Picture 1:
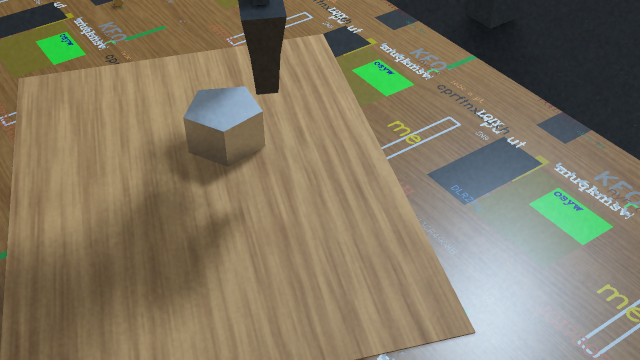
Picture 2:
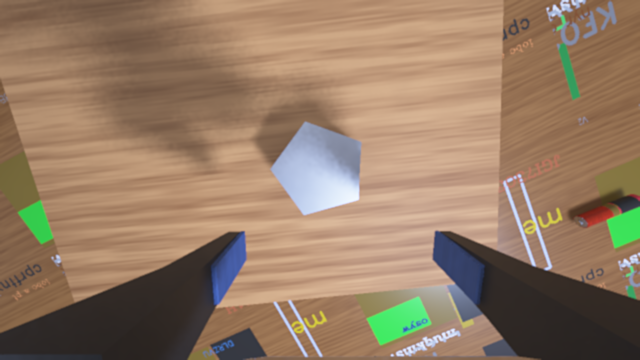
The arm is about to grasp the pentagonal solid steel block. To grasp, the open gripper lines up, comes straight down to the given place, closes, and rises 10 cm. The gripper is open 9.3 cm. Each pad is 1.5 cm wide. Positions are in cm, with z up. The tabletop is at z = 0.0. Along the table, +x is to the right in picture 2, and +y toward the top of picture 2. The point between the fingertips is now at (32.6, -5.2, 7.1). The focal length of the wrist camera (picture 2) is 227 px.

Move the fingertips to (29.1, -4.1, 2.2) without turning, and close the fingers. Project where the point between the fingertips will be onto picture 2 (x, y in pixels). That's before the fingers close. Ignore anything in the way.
(283, 198)

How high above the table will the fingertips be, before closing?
2.2 cm

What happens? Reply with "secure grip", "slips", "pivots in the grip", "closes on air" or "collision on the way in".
collision on the way in
